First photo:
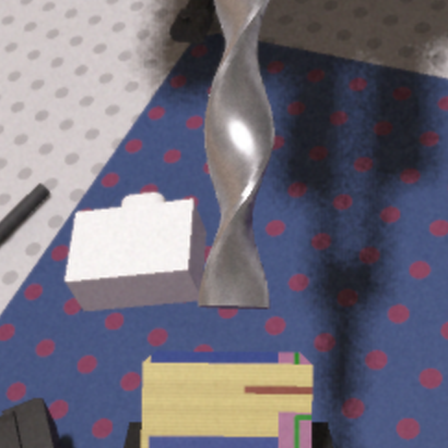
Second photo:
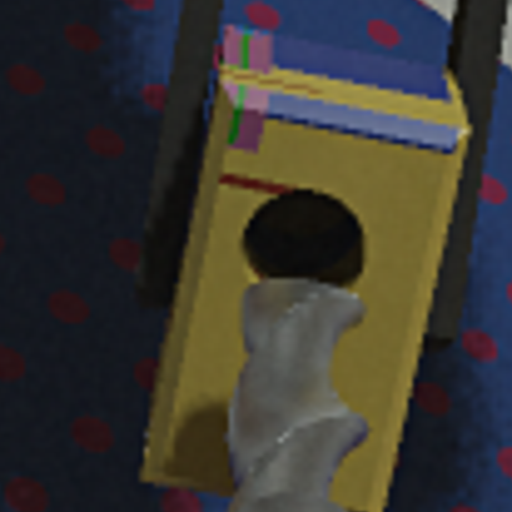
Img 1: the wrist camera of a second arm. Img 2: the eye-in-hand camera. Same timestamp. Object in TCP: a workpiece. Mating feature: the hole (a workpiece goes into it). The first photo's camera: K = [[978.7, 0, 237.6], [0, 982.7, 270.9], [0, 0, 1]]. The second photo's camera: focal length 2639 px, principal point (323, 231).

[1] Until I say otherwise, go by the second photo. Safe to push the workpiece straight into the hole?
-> No. Shift the workpiece 2.4 mm towards the camera. Then push it straight in.
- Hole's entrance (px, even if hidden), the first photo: (237, 354)
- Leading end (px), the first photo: (234, 307)
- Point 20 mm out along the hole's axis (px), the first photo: (239, 190)
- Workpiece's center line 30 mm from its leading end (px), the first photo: (241, 73)
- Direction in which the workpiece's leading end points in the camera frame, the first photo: [-0.03, 0.99, -0.14]
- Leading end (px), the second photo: (304, 305)
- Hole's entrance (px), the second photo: (303, 249)
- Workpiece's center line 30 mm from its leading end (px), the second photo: (296, 469)
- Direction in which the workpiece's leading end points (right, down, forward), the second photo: [0.01, -0.30, 0.95]
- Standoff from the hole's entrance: 5.8 mm
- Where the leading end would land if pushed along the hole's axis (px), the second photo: (303, 281)
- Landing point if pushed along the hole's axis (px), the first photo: (233, 354)
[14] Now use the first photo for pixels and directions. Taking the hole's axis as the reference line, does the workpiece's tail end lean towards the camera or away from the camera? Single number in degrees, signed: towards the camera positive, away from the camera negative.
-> -2
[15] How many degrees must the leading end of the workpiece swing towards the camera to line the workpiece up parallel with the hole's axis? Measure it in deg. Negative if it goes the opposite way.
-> -2
